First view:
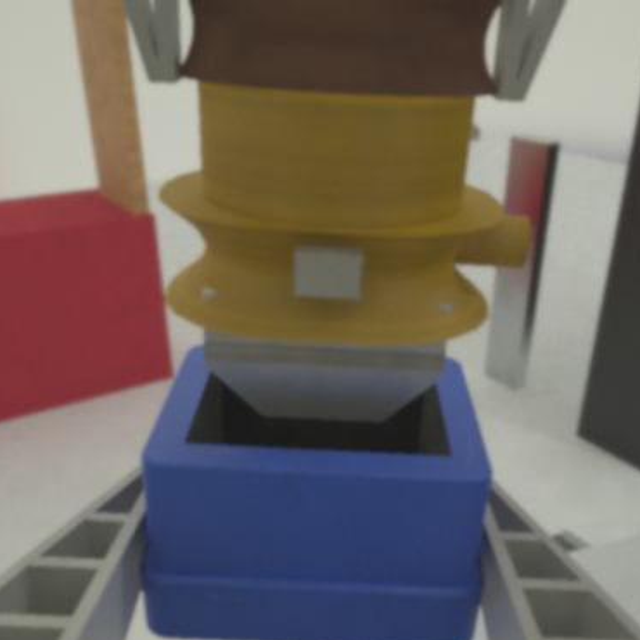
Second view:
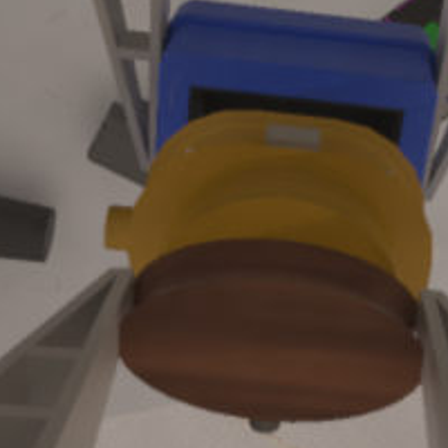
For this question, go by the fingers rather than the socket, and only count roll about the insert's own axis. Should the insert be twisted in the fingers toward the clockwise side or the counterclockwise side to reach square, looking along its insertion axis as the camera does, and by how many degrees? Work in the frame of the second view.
the counterclockwise side, 2.0 degrees
